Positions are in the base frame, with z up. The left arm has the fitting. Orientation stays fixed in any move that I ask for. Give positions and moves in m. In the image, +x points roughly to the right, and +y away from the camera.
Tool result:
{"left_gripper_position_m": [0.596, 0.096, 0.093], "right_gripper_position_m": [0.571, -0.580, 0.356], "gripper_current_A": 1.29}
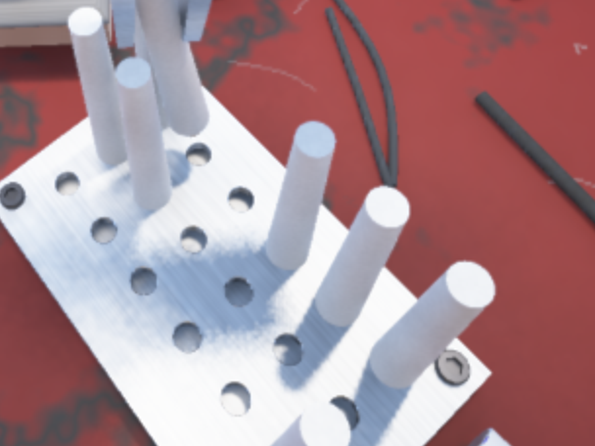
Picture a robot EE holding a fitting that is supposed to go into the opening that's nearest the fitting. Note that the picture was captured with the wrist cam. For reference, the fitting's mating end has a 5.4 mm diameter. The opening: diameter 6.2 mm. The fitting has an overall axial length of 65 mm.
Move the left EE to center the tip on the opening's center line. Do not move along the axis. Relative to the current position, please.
[0.001, 0.000, 0.000]
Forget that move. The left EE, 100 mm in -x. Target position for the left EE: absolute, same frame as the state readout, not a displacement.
[0.496, 0.096, 0.093]
